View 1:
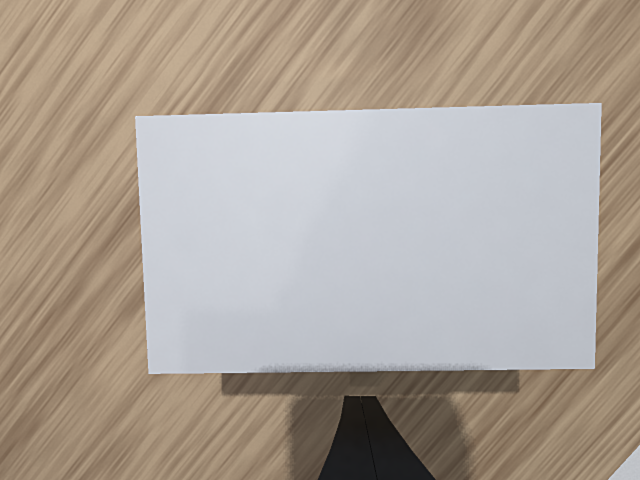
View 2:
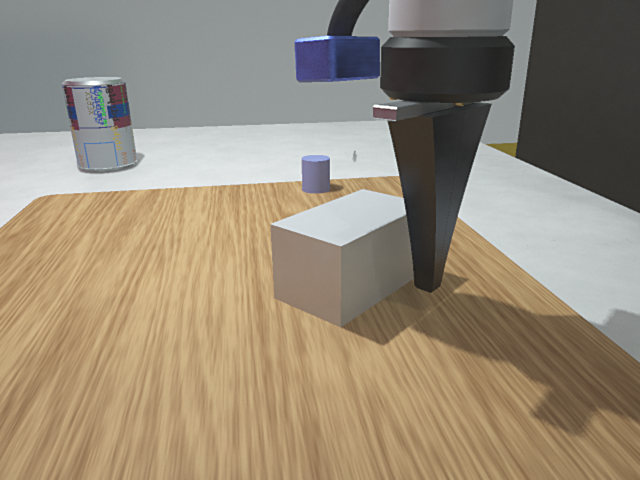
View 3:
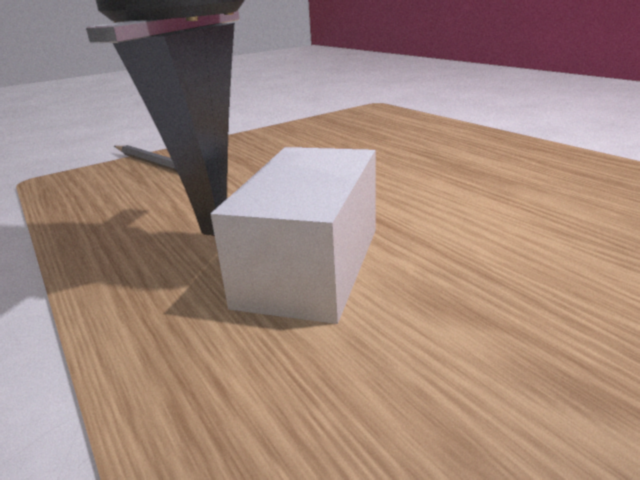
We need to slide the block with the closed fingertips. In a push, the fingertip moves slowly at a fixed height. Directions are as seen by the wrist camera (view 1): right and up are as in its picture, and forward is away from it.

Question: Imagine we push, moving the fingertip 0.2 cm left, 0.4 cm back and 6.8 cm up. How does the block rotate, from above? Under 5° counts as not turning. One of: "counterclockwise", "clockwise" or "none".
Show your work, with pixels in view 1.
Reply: The push goes from (359, 412) to (353, 195).
In view 1, it goes mostly up.
The center of mass is at (357, 236).
The push's line passes through the center of mass.
Pushing up, through the center of mass, slides it with almost no turn.
Answer: none
